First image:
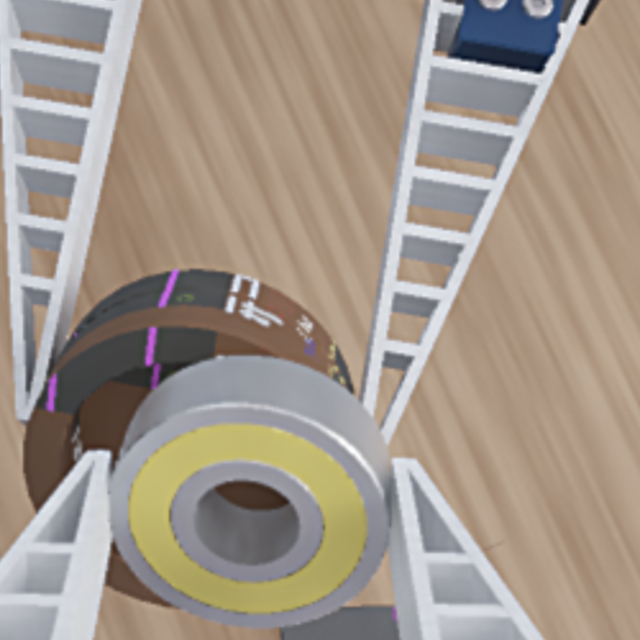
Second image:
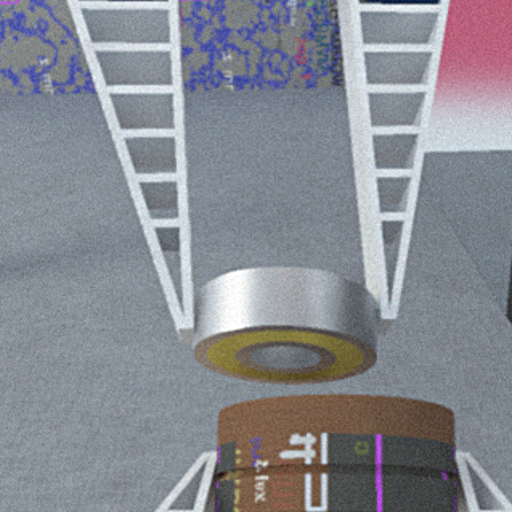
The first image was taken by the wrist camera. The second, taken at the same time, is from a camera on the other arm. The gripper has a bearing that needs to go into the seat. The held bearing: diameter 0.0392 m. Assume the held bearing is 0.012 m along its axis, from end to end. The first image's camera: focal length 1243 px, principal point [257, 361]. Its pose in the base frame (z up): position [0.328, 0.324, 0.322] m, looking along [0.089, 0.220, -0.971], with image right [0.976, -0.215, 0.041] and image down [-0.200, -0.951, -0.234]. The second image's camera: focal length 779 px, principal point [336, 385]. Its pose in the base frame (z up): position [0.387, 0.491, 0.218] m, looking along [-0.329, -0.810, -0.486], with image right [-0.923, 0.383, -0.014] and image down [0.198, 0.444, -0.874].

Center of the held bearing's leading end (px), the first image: [256, 470]
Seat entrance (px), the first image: [185, 476]
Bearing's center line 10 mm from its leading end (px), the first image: [248, 513]
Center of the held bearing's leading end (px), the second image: [285, 358]
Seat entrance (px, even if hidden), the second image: [336, 417]
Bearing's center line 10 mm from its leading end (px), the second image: [287, 314]
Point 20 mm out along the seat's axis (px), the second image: [336, 330]
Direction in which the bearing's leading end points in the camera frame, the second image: [-0.01, 0.96, -0.29]
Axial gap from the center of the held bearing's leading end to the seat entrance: 11.0 mm
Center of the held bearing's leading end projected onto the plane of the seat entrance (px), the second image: [285, 408]
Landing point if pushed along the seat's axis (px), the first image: [263, 433]
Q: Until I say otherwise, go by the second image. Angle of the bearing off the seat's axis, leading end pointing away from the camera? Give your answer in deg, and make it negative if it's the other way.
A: -5
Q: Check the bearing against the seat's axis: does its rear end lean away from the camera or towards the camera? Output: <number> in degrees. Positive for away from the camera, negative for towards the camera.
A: 5
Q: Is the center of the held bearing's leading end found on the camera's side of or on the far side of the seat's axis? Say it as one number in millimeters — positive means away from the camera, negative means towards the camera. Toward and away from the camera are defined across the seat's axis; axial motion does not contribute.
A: -10.0
